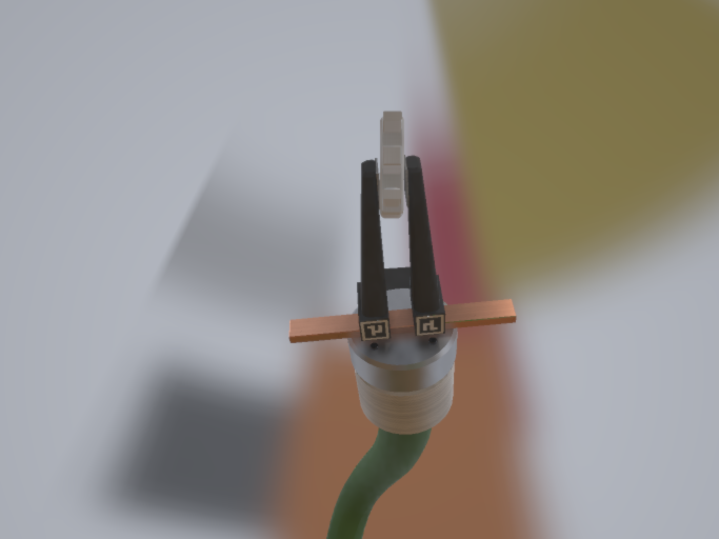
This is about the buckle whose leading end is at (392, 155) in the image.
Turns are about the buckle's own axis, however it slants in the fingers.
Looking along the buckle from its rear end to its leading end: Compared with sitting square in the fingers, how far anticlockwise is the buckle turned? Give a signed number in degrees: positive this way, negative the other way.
6
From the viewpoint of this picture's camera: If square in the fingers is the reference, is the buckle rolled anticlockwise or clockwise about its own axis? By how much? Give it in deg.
Clockwise, 6°
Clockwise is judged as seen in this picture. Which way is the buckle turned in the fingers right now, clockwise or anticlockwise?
Clockwise
